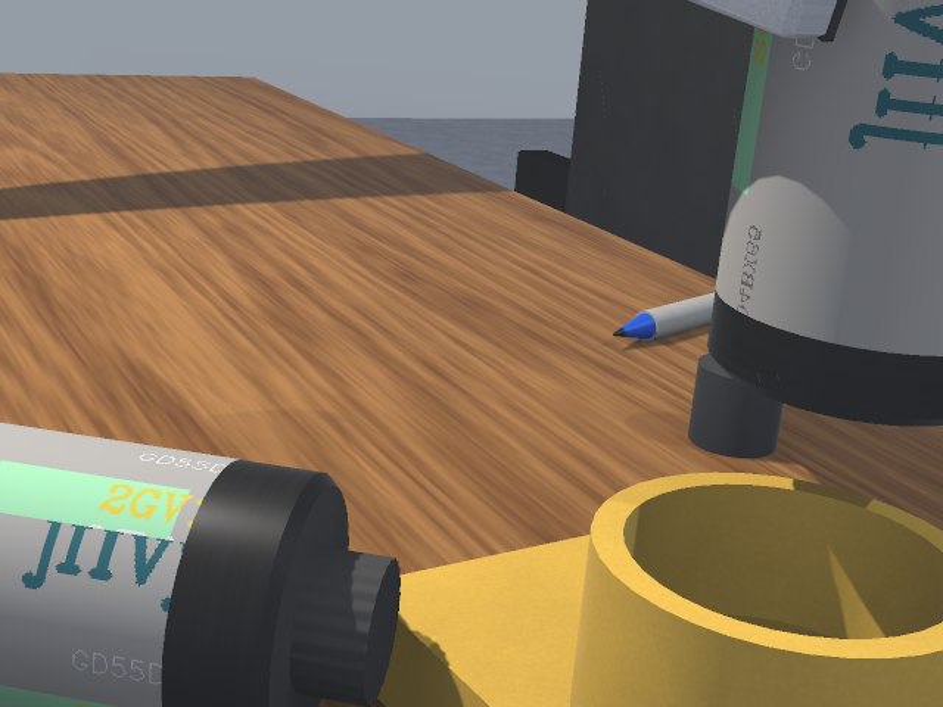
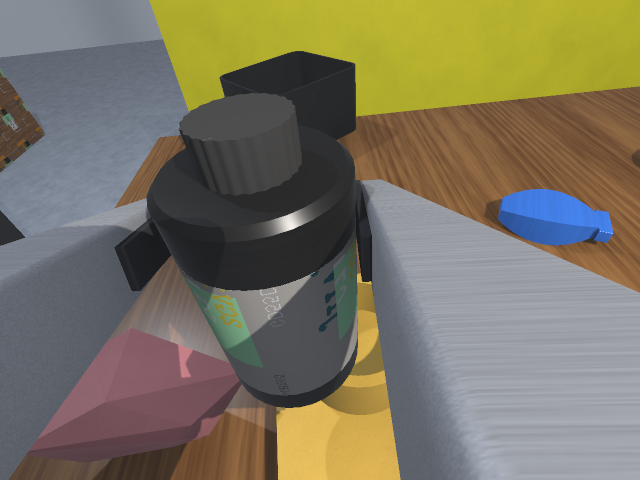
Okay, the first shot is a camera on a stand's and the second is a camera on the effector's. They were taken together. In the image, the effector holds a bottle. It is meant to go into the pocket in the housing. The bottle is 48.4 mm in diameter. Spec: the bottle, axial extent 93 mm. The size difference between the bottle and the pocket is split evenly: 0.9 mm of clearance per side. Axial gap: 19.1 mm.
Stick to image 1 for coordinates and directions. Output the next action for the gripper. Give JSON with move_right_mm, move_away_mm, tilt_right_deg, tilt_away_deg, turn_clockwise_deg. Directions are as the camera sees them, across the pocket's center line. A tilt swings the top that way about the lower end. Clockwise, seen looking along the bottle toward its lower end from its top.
{"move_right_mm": -4.5, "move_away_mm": -32.4, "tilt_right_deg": 0, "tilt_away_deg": 1, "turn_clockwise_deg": 0}
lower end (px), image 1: (850, 375)
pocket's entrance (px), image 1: (789, 552)
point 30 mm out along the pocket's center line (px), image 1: (822, 364)
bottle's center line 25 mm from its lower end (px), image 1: (878, 229)
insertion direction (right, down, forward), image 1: [-0.08, 0.95, 0.31]
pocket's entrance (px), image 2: (356, 323)
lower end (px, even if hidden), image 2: (296, 346)
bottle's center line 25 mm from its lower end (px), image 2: (286, 308)
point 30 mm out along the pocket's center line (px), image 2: (355, 283)
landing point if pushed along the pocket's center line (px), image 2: (302, 368)
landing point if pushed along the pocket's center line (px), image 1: (832, 480)
